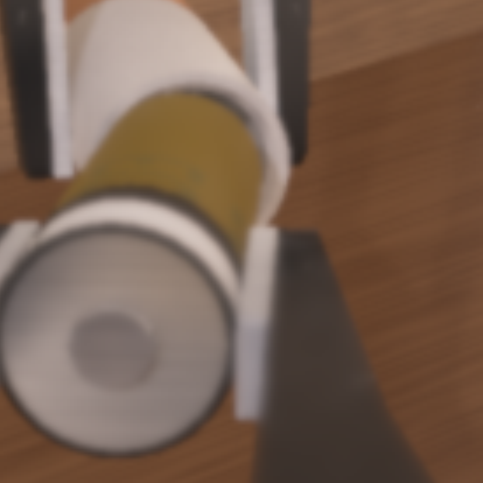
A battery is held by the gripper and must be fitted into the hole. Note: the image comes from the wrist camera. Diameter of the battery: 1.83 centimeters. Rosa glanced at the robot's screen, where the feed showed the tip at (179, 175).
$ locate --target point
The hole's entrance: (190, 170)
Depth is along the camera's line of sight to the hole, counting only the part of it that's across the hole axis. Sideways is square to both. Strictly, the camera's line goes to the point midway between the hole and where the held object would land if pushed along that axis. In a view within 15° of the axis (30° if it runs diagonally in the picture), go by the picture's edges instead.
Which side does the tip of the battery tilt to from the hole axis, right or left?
right

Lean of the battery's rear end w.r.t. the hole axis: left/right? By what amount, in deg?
9.0° left

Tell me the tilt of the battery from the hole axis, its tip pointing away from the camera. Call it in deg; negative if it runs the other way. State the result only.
15.3

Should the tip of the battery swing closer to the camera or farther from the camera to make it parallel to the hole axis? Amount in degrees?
15.3° closer

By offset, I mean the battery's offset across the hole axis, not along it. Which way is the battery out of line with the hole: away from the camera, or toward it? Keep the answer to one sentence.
It is out of line toward the camera.

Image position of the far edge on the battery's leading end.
(218, 246)

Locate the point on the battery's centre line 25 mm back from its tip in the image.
(160, 224)

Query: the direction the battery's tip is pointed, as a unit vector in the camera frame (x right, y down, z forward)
[-0.03, -0.28, 0.96]

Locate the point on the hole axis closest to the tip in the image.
(202, 190)

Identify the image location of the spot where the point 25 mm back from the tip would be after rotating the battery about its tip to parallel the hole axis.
(229, 260)

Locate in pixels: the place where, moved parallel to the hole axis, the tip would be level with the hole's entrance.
(168, 156)
